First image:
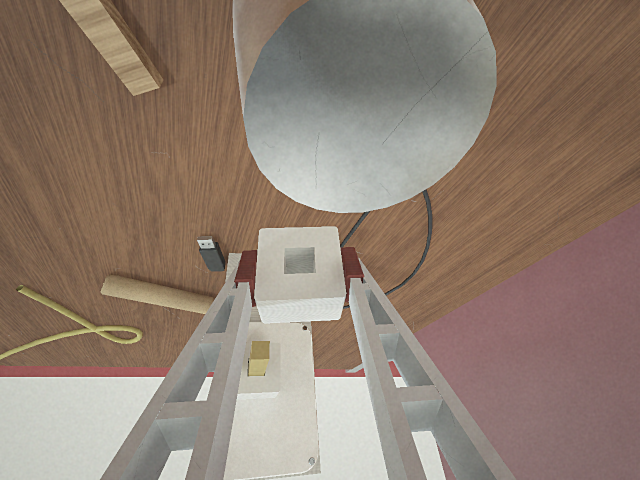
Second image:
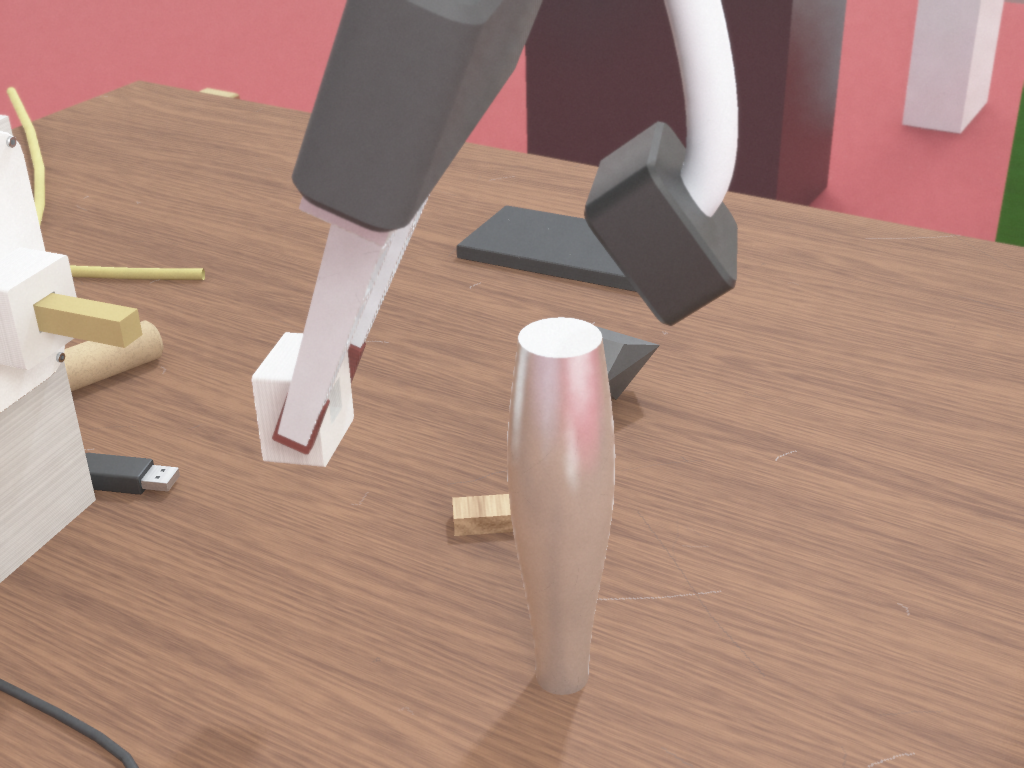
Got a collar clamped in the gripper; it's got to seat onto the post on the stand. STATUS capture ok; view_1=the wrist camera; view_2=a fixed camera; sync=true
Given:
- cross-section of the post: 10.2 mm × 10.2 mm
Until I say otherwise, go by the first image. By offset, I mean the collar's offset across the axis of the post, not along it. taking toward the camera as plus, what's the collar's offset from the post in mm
-10.3 mm
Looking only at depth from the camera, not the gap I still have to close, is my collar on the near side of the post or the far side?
It's on the far side.
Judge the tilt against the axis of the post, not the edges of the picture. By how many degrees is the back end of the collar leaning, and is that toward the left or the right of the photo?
10°, toward the left.
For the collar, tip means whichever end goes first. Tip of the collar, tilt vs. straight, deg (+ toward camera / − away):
-3°
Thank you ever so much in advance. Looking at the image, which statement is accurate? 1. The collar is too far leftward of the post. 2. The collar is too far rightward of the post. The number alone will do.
2
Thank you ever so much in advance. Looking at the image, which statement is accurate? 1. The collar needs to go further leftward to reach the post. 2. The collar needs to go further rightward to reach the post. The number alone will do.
1
